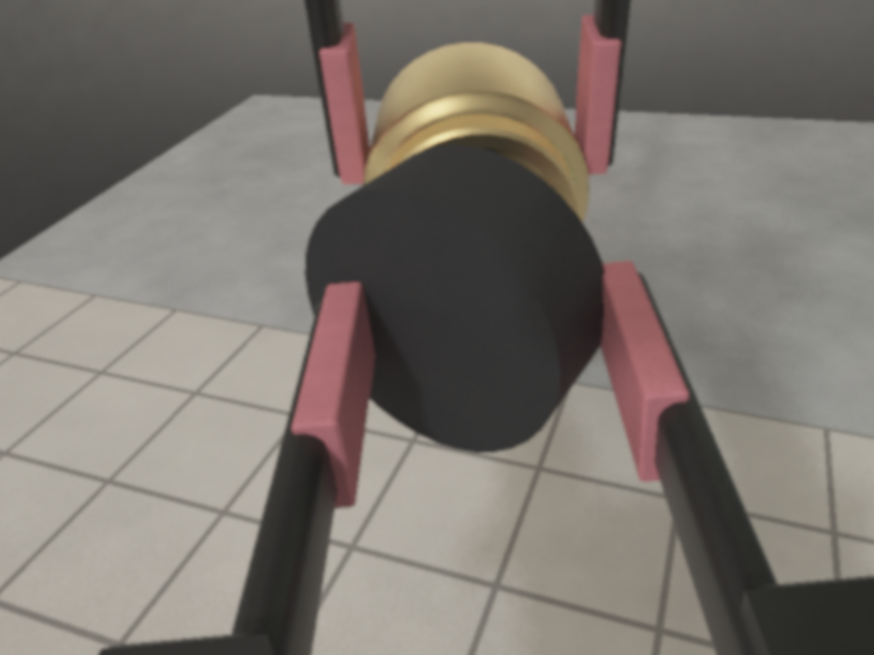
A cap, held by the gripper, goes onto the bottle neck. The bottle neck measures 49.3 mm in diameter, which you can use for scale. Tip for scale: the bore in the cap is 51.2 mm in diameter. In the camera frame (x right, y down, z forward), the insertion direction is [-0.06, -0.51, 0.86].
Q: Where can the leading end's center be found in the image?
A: (483, 273)

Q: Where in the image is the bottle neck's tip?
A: (479, 227)

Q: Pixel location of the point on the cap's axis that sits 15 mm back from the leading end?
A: (442, 311)

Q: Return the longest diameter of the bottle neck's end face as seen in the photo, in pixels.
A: 199

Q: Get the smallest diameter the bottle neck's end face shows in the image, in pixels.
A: 175

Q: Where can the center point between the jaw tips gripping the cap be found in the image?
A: (484, 311)

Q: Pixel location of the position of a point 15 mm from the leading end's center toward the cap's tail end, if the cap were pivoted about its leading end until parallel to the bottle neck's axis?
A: (486, 316)

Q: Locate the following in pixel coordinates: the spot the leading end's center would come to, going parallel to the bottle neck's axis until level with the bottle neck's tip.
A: (478, 212)

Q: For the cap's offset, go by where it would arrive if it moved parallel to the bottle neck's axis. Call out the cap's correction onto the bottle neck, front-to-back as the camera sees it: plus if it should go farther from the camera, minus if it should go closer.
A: +4 mm

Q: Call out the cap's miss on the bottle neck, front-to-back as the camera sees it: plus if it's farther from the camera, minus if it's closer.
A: -4 mm

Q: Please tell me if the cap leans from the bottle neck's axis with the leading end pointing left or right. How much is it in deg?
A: 33 degrees right

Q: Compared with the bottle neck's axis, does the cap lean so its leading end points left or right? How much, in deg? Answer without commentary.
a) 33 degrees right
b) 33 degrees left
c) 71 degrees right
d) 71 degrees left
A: a
